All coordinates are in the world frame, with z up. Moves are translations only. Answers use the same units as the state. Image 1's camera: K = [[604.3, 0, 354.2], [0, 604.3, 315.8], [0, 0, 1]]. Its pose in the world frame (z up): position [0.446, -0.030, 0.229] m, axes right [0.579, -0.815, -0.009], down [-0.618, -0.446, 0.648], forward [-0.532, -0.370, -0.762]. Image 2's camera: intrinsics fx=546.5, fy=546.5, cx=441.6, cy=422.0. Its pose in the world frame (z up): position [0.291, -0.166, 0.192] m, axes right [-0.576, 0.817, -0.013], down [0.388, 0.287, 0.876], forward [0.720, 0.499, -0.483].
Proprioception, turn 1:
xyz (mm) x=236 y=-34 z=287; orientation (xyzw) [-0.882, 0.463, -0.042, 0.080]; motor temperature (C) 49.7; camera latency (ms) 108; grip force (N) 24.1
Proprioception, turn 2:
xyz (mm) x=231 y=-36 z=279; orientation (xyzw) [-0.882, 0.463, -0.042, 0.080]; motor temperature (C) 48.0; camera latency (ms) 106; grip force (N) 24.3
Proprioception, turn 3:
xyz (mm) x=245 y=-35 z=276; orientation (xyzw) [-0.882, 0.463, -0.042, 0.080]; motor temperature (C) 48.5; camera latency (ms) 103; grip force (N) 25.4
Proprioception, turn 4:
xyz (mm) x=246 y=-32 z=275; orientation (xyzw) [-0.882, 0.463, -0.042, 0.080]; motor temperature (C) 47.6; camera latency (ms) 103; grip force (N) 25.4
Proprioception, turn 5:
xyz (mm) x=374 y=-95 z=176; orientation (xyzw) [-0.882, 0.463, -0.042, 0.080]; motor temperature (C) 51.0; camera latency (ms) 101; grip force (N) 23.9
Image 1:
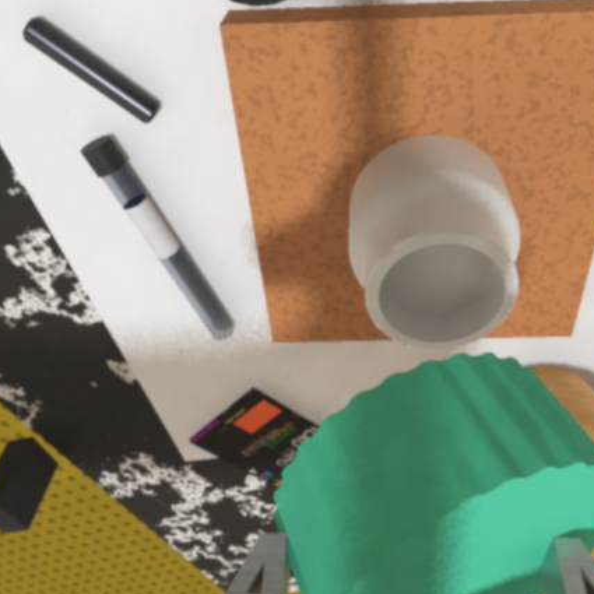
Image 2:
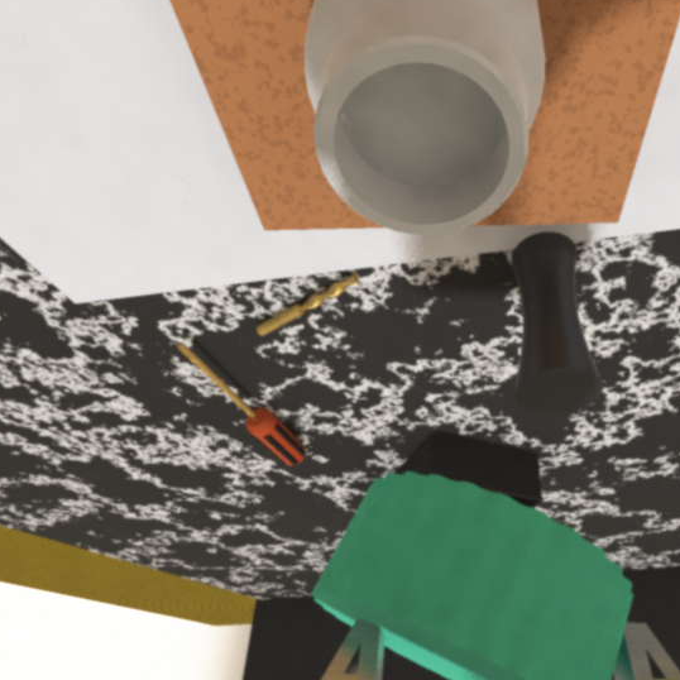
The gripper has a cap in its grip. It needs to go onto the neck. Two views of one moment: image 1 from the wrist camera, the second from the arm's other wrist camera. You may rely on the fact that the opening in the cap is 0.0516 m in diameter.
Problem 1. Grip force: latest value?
23.9 N
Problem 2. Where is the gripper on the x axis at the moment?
374 mm
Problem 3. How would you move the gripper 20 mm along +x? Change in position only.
x=20 y=0 z=0
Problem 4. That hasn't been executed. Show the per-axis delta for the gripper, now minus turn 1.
x=138 y=-61 z=-111
